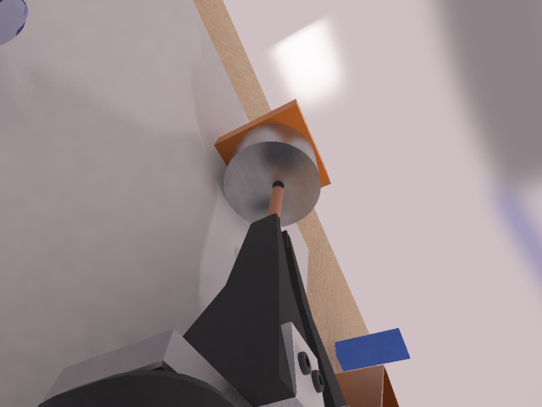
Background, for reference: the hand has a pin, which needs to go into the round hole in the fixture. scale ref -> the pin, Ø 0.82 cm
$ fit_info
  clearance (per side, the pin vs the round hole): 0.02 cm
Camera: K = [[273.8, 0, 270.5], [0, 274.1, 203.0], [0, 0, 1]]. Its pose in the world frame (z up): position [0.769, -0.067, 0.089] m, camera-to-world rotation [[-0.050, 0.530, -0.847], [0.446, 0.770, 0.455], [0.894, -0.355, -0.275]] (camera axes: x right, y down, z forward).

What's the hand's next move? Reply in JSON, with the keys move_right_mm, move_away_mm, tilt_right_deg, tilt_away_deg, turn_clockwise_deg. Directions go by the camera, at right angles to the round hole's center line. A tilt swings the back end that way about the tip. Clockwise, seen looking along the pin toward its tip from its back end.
{"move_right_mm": -0.2, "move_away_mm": -2.6, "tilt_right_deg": 4, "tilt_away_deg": -5, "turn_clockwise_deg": 0}
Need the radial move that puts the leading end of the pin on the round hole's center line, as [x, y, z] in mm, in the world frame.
[0.0, -2.4, 1.1]
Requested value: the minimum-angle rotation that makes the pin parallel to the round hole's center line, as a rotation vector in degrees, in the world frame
[0, -6, -2]
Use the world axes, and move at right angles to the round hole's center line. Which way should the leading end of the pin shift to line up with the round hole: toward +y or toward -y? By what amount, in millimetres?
2 mm -y
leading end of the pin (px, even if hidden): x=278, y=190
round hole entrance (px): x=278, y=185
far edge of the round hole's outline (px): x=277, y=191
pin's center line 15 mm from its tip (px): x=275, y=202
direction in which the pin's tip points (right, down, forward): [0.12, -0.59, 0.80]
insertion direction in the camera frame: [0.05, -0.53, 0.85]
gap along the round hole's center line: 2 mm
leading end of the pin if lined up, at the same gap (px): x=278, y=187
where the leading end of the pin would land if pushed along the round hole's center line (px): x=278, y=189
